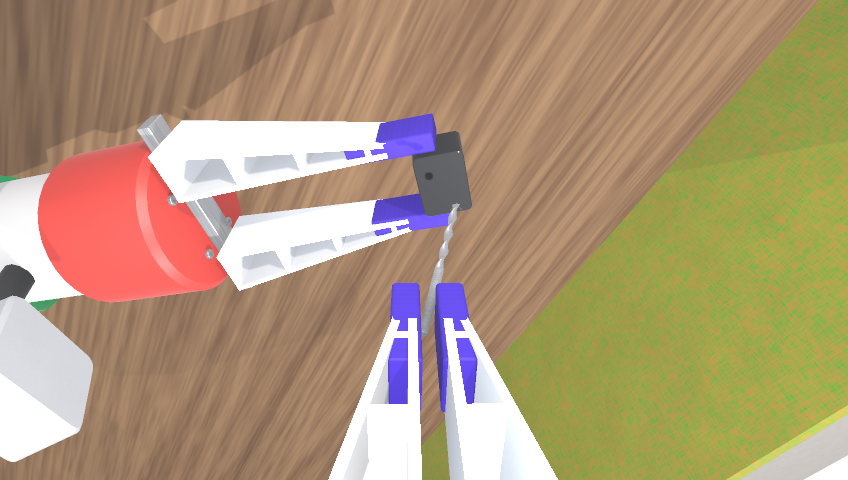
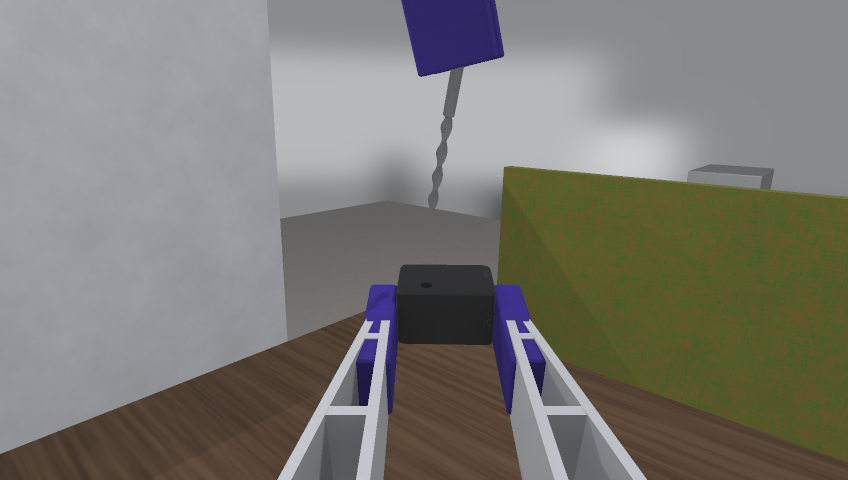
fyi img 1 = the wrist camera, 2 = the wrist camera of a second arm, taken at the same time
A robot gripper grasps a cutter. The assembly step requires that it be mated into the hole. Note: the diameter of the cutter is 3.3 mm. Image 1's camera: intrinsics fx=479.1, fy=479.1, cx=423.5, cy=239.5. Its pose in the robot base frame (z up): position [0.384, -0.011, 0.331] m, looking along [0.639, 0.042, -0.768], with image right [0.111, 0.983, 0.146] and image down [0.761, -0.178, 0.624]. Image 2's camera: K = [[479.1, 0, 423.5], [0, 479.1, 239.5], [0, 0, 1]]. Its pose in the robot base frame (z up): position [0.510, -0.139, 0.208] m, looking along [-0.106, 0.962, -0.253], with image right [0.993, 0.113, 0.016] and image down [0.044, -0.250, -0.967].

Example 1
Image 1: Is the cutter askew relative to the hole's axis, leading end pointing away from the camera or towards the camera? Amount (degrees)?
towards, 10°

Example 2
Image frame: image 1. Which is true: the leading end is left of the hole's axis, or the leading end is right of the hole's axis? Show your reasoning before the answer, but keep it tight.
Leading end at (456, 205), hole at (428, 176)
Gap along the axis ≈ 22.6 mm
Pushed straight in, it lands at (452, 174)
Its miss has a component of 23.4 px right
Scale that way ≈ 2.32 px/mm
Offset = 23.4 / 2.32 = 10.1 mm
Answer: right
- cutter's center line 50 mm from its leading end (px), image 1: (427, 313)
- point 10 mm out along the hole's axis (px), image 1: (429, 189)
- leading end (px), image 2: (431, 208)
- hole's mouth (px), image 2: (426, 285)
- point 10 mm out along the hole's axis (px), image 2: (426, 256)
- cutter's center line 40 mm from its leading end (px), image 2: (453, 87)
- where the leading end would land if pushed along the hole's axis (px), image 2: (430, 271)

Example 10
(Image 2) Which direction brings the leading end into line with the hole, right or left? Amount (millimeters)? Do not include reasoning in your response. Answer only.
left, 1.4 mm

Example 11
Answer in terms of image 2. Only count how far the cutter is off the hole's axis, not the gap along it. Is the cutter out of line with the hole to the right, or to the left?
right
